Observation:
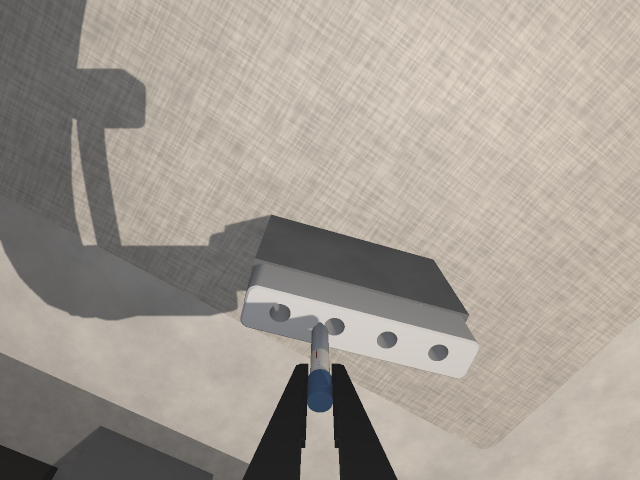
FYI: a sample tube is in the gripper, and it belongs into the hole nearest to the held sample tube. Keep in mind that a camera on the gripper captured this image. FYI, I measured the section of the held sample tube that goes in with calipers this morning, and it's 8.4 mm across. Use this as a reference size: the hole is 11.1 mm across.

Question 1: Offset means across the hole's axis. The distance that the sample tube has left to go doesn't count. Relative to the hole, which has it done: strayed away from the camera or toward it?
toward
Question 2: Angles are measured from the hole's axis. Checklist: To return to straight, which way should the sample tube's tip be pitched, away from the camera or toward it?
The tip should be pitched 2° toward the camera.
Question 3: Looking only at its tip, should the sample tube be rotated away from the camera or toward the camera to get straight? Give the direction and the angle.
Toward the camera, 2°
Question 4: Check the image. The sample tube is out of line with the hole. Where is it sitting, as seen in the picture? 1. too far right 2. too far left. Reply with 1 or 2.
2
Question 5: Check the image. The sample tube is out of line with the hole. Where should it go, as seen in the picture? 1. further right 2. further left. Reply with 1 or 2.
1
